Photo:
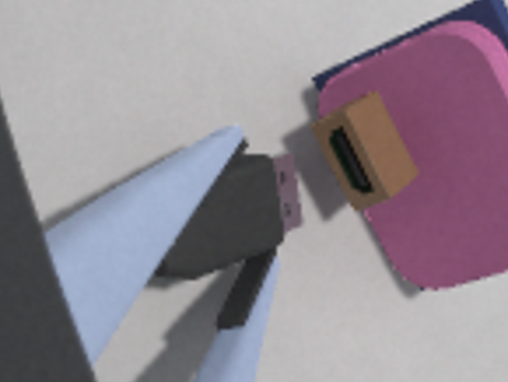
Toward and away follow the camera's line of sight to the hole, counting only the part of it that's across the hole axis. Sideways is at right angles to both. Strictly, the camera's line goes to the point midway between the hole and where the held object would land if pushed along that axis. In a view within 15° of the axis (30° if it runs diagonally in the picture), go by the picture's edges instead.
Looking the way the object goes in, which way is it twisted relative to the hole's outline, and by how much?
Clockwise, 16°
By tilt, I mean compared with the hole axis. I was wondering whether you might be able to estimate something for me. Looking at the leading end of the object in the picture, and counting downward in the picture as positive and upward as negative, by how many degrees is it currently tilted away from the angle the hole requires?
+10°
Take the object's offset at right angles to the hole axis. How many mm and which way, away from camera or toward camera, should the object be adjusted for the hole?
5.2 mm toward the camera.
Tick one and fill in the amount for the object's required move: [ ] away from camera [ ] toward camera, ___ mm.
Toward camera, 5.2 mm
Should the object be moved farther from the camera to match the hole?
No
